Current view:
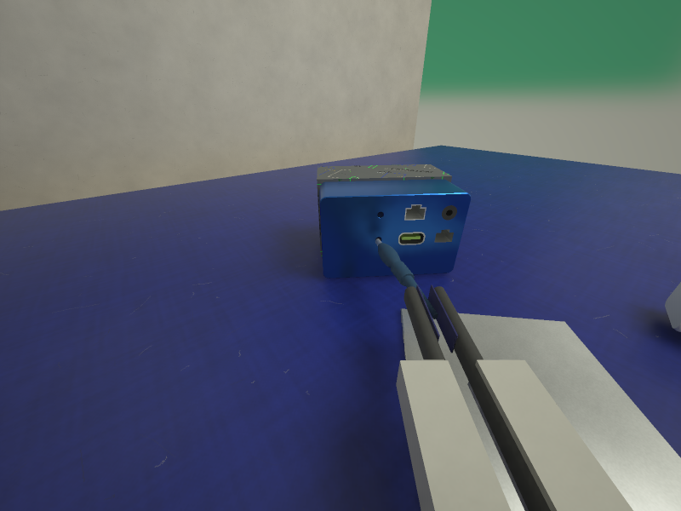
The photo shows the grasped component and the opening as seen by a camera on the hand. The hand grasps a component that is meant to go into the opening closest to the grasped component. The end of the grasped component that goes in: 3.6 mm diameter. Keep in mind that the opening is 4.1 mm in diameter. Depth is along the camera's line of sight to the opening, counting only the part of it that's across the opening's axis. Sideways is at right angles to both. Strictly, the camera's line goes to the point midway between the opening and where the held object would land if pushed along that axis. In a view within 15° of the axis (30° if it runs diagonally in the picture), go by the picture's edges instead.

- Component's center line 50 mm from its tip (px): (410, 284)
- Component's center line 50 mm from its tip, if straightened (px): (395, 285)
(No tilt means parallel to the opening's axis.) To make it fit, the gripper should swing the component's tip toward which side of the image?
Right
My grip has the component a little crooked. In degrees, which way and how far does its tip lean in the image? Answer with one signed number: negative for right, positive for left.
8°
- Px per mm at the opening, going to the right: 1.5
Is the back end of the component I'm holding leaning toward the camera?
No.
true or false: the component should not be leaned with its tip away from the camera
false
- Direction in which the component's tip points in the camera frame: [-0.22, -0.49, 0.84]
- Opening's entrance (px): (378, 239)
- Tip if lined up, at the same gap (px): (379, 241)
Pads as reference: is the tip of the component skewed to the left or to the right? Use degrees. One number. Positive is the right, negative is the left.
-13
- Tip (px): (377, 241)
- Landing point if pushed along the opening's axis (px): (376, 240)
